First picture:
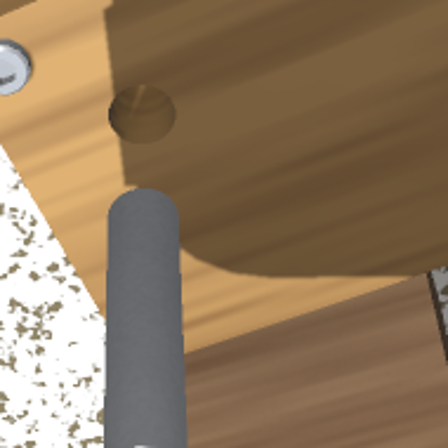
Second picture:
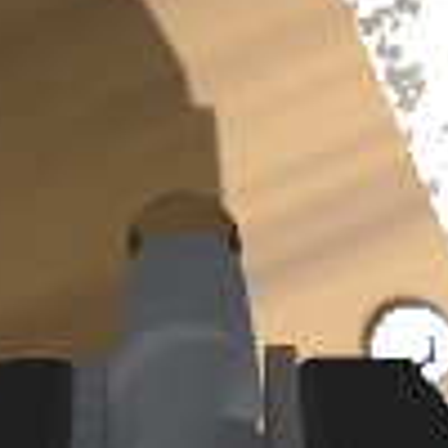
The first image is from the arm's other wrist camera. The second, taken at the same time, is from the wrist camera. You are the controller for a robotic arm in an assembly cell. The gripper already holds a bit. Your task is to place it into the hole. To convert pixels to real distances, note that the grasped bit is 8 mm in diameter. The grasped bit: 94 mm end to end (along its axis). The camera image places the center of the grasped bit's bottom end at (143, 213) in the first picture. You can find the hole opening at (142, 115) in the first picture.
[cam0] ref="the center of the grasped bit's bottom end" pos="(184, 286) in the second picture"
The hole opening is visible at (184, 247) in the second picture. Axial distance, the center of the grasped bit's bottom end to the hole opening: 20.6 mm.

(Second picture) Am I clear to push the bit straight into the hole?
Yes. It's lined up and straight, so push it straight in.

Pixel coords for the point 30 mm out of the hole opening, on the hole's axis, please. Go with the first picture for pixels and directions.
(143, 265)

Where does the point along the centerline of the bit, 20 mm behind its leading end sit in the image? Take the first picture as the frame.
(144, 328)

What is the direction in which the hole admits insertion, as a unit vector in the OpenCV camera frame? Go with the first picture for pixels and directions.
[0.01, -0.72, 0.69]

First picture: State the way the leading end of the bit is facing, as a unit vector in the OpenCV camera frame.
[0.01, -0.72, 0.69]

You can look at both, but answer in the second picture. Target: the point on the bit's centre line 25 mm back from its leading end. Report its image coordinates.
(184, 347)

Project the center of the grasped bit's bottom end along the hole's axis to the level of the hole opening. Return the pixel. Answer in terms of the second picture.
(184, 247)

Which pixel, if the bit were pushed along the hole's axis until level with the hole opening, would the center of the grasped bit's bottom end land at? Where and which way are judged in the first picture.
(142, 115)
